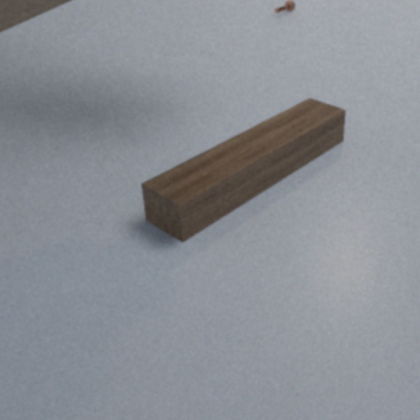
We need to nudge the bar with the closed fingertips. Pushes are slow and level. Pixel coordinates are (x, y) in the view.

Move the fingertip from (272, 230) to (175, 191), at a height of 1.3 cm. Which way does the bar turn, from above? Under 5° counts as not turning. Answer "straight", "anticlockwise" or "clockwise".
clockwise
